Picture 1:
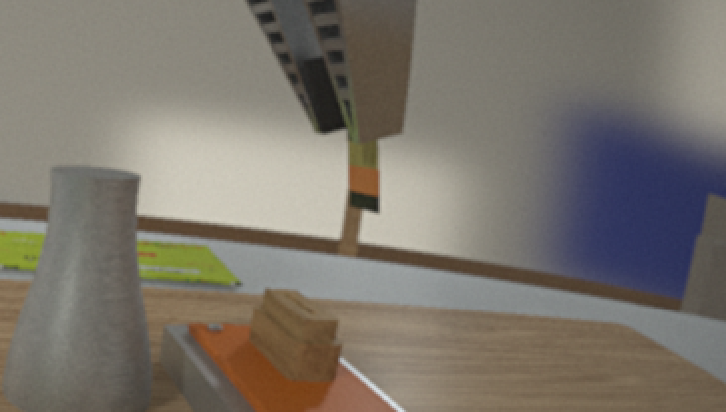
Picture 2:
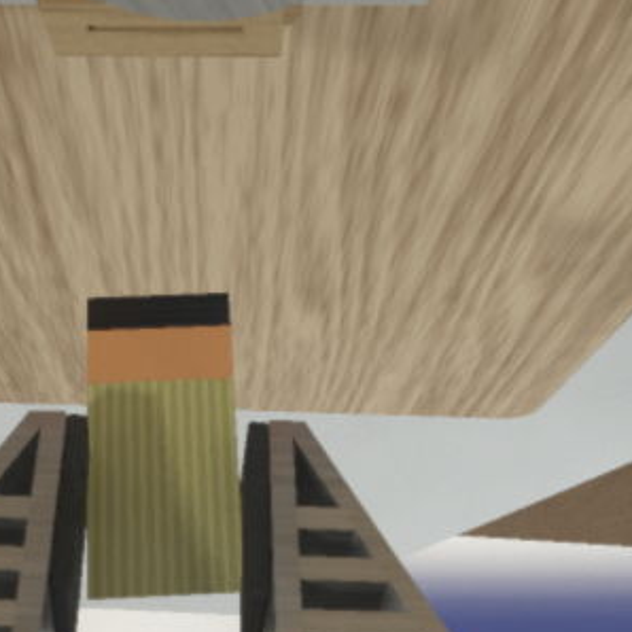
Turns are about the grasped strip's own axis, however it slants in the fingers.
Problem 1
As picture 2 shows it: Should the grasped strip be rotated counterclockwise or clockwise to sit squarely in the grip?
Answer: Clockwise
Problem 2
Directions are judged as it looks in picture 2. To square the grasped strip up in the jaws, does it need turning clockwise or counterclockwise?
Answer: Clockwise
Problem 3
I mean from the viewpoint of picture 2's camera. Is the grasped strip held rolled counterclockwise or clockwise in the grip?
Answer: Counterclockwise
